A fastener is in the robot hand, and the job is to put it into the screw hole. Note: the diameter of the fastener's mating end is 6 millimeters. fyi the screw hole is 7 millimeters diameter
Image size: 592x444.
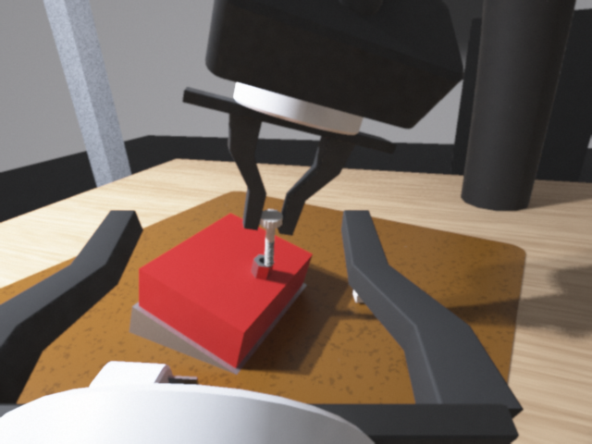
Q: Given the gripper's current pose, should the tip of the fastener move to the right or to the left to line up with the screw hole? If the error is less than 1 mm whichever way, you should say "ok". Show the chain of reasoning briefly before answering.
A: Tip at [269, 263], screw hole at [264, 260]
Gap along the axis ≈ 0.6 mm
Pushed straight in, it lands at [269, 264]
Its miss has a component of 5.7 px to the right
Scale that way ≈ 1.48 px/mm
Offset = 5.7 / 1.48 = 3.9 mm
=> left
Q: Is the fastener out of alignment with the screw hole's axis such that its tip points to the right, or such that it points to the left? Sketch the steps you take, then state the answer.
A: Tip at [269, 263]
30 mm back along its center line: [270, 227]
If it were straight, that would be at [278, 227]
The difference has a component of 7.6 px to the left
At about 1.6 px/mm, that's 7.6 / 1.6 = 4.7 mm
Its tail end leans asin(4.7 / 30) = 9° that way, so its tip points to the right
=> right
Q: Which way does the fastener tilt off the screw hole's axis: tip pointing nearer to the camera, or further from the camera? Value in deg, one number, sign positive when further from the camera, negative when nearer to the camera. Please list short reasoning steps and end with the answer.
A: Tip at [269, 263]
30 mm back along its center line: [270, 227]
If it were straight, that would be at [278, 227]
The difference has a component of 1.3 px nearer to the camera
At about 0.86 px/mm, that's 1.3 / 0.86 = 1.5 mm
Its tail end leans asin(1.5 / 30) = 3° that way, so its tip points further from the camera
=> 3
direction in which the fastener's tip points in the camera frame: [-0.07, 0.83, 0.56]
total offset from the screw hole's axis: 4.7 mm
